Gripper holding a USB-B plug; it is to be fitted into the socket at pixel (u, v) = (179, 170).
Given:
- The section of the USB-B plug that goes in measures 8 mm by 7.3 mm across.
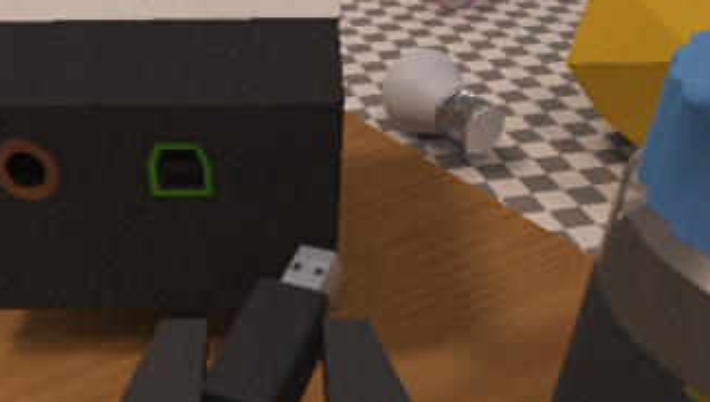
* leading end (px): (317, 266)
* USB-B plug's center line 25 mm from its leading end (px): (263, 372)
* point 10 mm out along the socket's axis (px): (171, 200)
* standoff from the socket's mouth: 1.79 cm
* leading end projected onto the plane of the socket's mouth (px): (316, 206)
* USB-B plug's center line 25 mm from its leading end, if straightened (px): (320, 376)
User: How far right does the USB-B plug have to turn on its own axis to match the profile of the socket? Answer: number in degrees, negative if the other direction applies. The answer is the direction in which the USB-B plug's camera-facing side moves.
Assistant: -2
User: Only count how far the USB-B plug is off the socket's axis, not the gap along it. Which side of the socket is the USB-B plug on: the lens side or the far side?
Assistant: the far side
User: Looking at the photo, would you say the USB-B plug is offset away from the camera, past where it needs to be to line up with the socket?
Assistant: Yes
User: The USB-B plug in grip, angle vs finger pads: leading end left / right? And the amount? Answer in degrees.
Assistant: right, 20°
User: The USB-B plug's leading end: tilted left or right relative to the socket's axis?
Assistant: right
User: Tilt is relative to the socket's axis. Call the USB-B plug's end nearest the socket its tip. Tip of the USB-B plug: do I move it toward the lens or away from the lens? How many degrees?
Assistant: Away from the lens, 4°
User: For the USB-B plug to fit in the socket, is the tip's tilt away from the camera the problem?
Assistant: No
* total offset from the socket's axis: 2.46 cm
